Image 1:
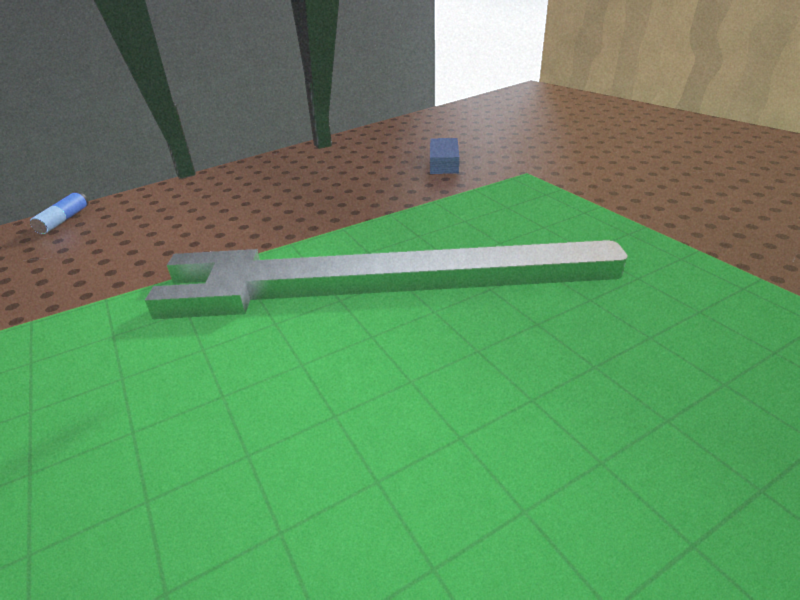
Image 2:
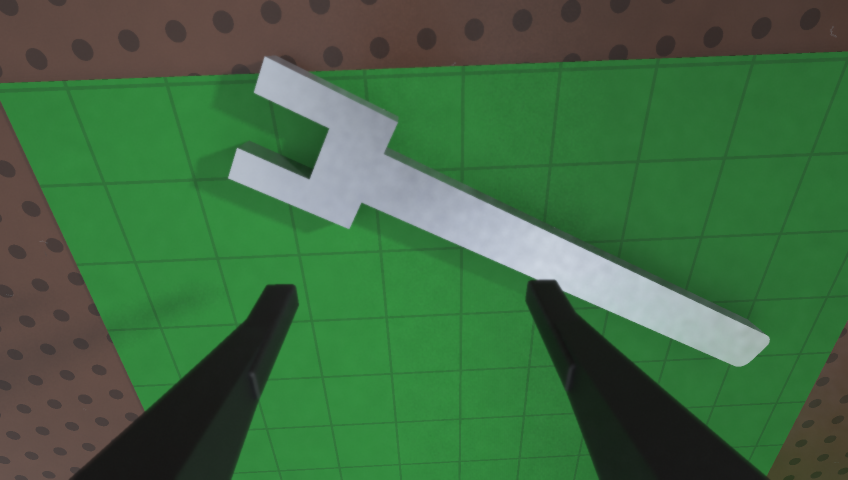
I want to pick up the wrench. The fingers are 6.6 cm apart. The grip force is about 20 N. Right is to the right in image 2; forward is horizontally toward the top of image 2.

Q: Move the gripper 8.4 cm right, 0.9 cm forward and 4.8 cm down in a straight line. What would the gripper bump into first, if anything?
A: Nothing
